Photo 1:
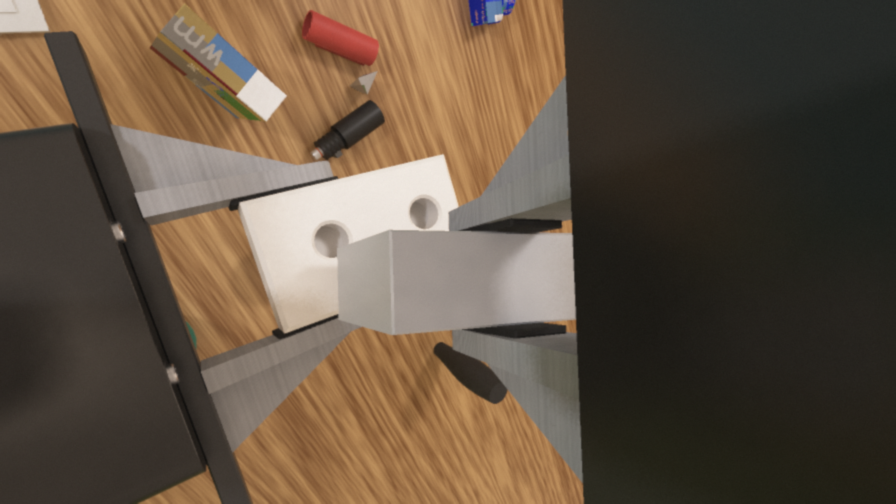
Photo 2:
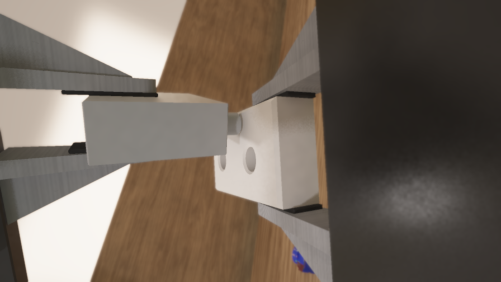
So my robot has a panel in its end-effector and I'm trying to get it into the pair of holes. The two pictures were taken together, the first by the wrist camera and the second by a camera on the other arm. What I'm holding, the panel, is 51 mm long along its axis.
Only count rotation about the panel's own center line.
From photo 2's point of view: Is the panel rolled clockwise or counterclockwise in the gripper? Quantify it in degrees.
0°

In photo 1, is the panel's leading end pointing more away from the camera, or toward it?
Away
